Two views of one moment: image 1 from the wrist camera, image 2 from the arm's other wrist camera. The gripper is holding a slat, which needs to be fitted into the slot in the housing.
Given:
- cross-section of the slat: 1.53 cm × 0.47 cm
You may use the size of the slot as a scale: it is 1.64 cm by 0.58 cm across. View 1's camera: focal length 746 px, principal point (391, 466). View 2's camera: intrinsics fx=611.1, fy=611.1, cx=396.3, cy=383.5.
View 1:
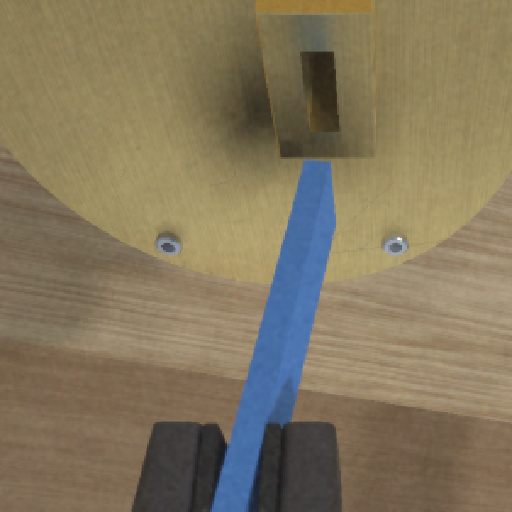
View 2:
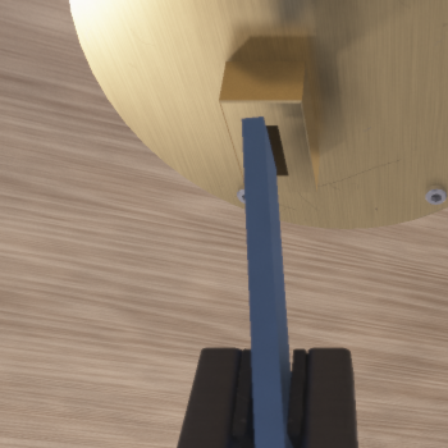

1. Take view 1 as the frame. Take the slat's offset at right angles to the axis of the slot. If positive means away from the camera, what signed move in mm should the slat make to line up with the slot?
-12.5 mm
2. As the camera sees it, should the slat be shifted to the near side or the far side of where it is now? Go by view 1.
the near side
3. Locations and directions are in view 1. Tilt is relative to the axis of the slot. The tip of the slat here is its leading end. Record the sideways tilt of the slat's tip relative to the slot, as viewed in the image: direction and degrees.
Right, 8°
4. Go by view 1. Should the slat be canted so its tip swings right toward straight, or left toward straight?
Left
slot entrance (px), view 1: (320, 93)
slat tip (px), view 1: (321, 192)
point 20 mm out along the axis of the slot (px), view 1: (316, 174)
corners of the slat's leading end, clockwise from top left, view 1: (304, 158), (330, 161), (336, 222), (312, 220)
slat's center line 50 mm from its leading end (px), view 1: (265, 419)
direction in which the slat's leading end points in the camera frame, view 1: [0.14, -0.89, 0.43]
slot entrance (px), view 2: (272, 151)
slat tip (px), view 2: (259, 144)
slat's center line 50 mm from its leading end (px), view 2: (270, 335)
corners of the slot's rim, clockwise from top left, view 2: (253, 125), (277, 125), (288, 175), (266, 175)
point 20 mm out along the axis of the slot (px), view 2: (264, 213)
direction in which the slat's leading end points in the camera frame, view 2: [-0.14, -0.89, 0.43]
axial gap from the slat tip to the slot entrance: 11.1 mm
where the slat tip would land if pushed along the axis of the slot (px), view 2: (264, 109)
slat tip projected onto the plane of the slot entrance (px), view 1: (323, 150)
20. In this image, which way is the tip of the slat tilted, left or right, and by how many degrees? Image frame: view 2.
Left, 8 degrees
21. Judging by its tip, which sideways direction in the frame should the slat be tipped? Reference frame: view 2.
Right
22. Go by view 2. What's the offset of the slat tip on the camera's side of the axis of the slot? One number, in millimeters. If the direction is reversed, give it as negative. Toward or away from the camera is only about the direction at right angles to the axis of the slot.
12.2
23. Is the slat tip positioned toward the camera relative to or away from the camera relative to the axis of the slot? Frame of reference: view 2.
toward
